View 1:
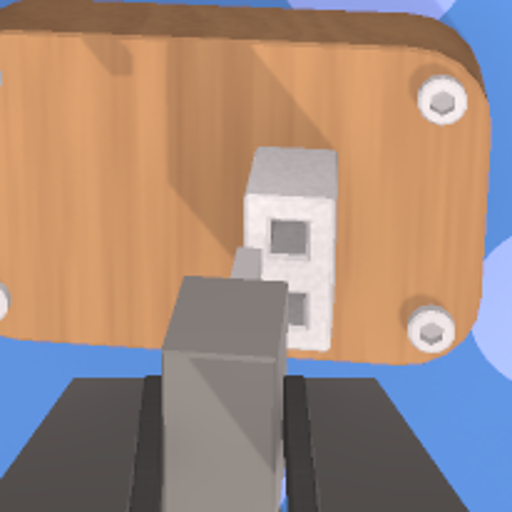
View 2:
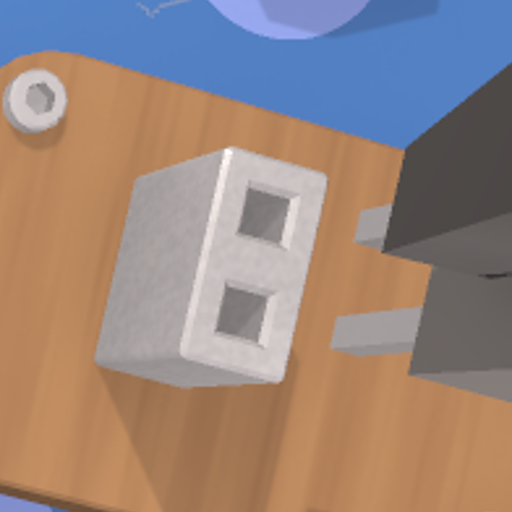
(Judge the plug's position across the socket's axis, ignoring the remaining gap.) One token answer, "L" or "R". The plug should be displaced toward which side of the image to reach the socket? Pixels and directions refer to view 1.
R
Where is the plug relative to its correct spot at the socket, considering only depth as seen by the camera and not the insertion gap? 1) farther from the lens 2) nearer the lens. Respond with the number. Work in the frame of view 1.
2
